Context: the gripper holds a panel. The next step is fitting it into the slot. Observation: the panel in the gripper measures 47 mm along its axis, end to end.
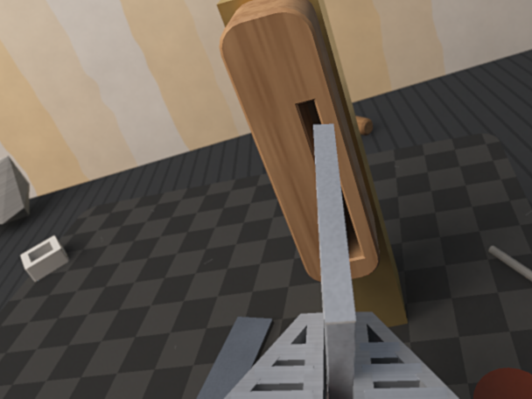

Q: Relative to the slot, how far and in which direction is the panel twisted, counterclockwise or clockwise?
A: It's twisted 14° clockwise.
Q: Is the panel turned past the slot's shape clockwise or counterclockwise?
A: clockwise
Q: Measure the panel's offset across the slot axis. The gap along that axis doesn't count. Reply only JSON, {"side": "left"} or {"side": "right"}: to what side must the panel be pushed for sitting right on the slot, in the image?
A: {"side": "right"}
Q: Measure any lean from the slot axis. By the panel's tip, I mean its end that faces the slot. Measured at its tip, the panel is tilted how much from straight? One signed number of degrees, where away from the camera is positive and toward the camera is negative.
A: -11°
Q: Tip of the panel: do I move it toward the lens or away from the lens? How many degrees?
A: Away from the lens, 11°
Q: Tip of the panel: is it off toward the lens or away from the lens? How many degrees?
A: Toward the lens, 11°
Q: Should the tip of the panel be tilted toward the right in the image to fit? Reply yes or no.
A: yes
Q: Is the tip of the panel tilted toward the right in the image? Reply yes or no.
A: no
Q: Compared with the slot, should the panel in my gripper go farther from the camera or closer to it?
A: It should go farther from the camera.
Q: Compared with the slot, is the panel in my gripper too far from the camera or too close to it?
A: It's too close to the camera.
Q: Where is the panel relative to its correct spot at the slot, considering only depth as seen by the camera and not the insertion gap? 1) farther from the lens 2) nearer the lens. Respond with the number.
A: 2
